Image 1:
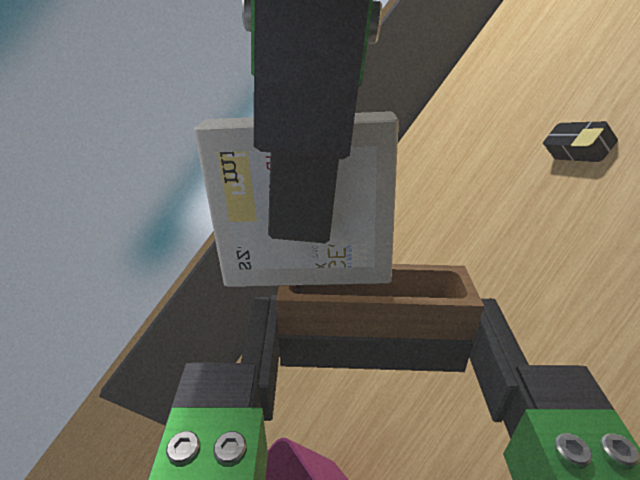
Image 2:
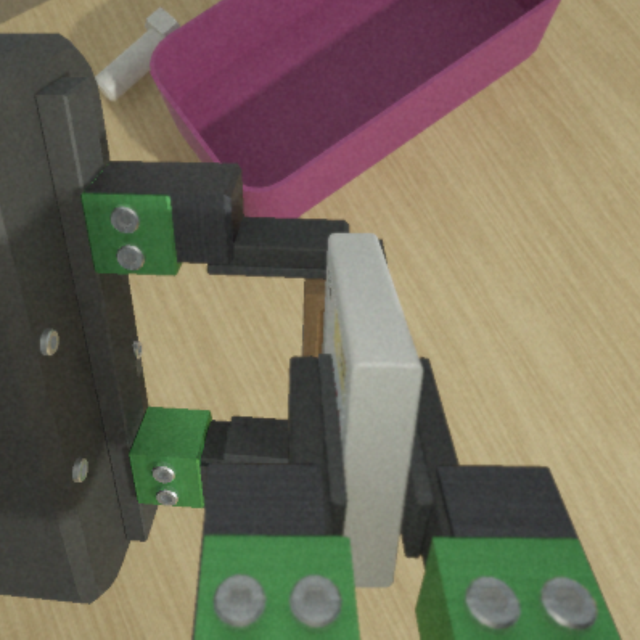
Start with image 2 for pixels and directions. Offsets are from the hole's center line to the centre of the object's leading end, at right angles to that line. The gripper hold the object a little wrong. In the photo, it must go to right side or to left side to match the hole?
Left side
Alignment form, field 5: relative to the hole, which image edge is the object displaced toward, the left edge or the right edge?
Right edge
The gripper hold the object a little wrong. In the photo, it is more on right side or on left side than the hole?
Right side
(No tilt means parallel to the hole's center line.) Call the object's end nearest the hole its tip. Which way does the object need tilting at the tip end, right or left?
Right
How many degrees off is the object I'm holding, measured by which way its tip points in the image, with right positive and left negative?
-3°
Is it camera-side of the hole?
Yes.
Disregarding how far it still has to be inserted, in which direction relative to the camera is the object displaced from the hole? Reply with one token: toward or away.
toward
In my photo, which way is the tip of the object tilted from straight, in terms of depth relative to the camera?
Away from the camera
